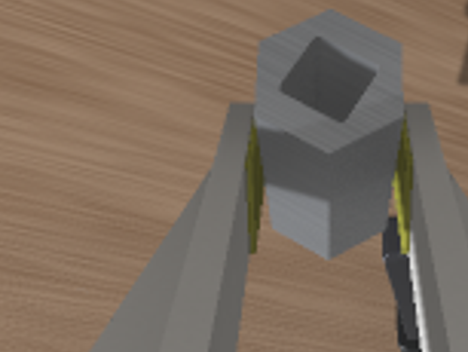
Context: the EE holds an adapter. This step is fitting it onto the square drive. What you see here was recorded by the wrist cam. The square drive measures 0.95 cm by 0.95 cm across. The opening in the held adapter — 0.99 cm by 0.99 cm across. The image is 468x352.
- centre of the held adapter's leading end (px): [329, 199]
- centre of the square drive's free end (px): [405, 235]
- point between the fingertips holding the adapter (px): [329, 129]
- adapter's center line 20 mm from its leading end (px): [329, 146]
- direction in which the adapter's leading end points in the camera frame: [-0.01, 0.46, 0.89]
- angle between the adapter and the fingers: 54°
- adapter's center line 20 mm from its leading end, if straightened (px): [308, 146]
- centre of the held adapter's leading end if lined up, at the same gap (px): [392, 177]
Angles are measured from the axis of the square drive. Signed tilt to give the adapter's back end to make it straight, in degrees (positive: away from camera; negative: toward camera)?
+3°
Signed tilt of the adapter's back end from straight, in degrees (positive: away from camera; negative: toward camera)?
-3°
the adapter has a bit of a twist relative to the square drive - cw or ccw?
cw
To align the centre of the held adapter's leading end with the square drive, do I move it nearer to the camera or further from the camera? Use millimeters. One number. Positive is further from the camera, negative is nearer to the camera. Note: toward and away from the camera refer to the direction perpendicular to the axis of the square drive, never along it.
0
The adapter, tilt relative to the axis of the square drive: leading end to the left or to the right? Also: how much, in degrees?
9° left
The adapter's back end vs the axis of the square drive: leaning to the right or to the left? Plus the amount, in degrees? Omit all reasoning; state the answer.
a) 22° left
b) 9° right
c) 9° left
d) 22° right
b
